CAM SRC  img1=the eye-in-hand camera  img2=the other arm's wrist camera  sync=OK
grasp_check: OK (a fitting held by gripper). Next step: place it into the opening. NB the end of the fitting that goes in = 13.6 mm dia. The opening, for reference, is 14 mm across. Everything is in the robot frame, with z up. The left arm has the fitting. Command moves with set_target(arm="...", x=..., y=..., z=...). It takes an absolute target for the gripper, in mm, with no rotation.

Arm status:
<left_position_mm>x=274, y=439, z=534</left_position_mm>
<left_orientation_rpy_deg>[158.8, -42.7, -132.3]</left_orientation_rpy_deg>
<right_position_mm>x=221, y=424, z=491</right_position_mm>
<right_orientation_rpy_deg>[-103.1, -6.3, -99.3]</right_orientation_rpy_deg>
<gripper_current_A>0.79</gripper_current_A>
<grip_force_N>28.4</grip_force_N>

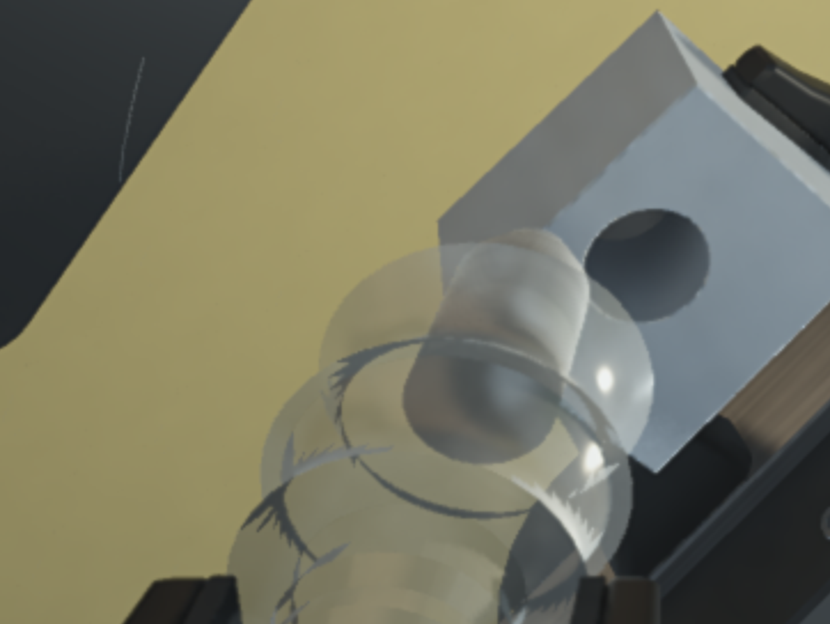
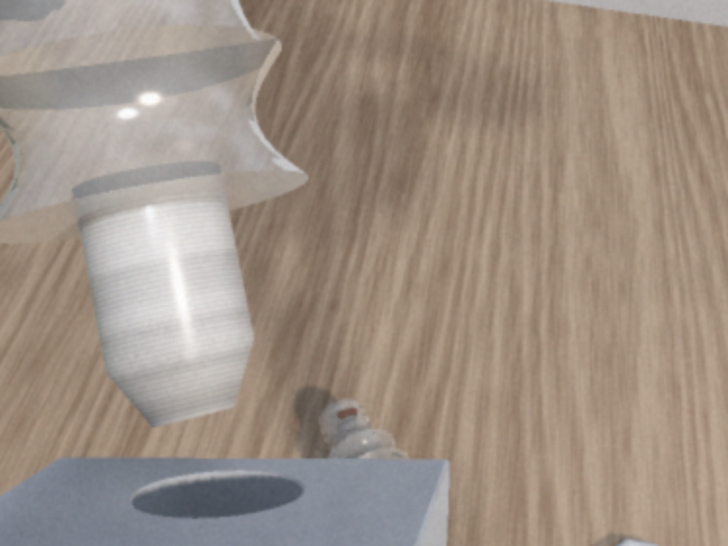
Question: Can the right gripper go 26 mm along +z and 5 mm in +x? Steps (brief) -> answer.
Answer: Now at x=221, y=424, z=491
Move by x=5, y=0, z=26
x: 221 + 5 = 226
y: 424 + 0 = 424
z: 491 + 26 = 517
Final answer: set_target(arm="right", x=226, y=424, z=517)
